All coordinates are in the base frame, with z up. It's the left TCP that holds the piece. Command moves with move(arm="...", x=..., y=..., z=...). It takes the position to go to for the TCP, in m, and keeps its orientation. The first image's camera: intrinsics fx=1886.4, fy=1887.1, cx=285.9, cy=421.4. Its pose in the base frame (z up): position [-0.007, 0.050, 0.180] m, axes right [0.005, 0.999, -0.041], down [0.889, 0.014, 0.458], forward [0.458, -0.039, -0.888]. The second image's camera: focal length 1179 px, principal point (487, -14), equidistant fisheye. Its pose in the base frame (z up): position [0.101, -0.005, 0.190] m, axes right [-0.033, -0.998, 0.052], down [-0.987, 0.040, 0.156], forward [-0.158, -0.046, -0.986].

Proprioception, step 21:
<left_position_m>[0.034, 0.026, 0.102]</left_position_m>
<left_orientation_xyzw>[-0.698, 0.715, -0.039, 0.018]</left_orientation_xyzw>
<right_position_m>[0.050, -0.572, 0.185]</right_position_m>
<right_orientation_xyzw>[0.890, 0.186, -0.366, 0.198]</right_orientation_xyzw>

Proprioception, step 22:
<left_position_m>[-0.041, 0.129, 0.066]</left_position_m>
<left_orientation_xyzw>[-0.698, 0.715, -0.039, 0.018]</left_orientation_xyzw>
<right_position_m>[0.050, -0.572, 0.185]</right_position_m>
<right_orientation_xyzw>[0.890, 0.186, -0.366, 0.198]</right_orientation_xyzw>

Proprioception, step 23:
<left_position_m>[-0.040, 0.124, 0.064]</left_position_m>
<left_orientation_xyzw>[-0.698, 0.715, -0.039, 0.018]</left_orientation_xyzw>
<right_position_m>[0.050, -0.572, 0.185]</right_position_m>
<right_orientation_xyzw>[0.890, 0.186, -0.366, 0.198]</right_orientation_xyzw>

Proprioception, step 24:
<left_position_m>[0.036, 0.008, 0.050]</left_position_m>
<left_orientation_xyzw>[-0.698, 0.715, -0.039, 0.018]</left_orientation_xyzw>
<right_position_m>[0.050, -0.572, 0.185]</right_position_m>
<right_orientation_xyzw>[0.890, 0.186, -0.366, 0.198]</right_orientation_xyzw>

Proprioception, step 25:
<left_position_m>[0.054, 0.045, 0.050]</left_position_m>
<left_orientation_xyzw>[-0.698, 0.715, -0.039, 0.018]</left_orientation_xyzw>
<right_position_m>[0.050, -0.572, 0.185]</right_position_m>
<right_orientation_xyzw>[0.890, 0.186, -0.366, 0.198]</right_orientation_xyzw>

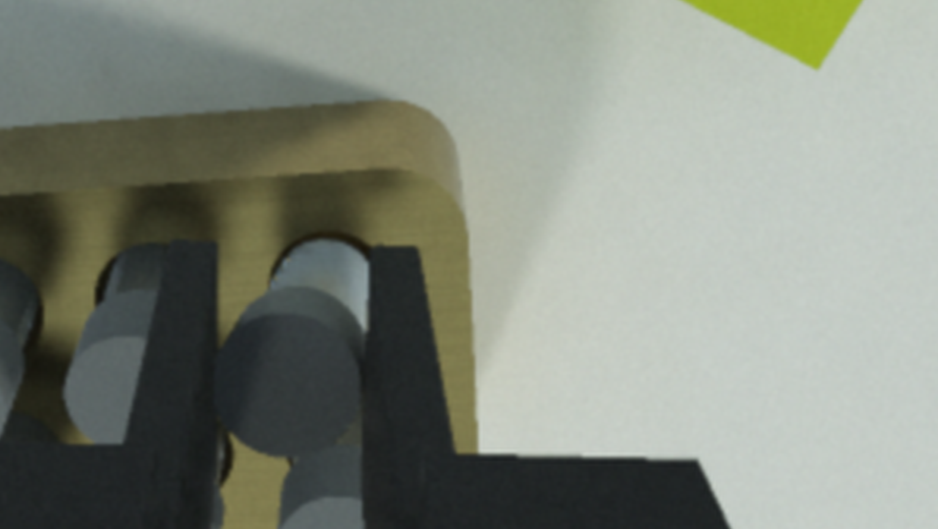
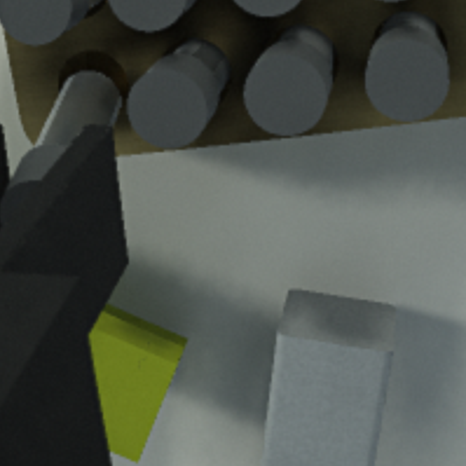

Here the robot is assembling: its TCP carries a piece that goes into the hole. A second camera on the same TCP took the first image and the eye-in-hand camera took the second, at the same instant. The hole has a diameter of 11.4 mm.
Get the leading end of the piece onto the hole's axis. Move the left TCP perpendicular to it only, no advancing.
move(arm="left", x=0.055, y=0.045, z=0.050)
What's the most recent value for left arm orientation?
[-0.698, 0.715, -0.039, 0.018]
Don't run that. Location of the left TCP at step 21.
[0.034, 0.026, 0.102]
